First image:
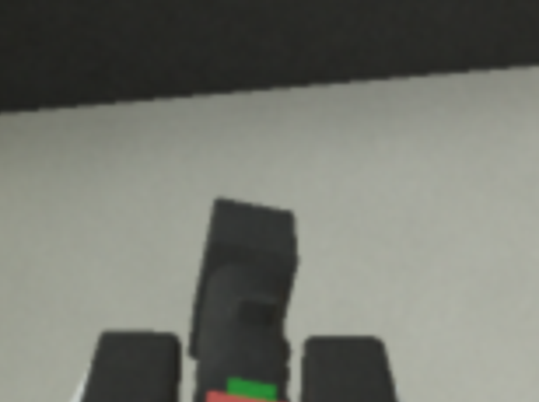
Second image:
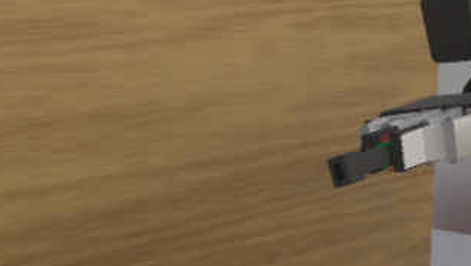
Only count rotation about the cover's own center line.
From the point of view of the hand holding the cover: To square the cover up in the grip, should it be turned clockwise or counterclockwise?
Counterclockwise
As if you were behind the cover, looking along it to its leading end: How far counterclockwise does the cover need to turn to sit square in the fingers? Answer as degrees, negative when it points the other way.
9.8
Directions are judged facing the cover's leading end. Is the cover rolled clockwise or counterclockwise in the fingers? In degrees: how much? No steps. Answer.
Counterclockwise, 9.8 degrees
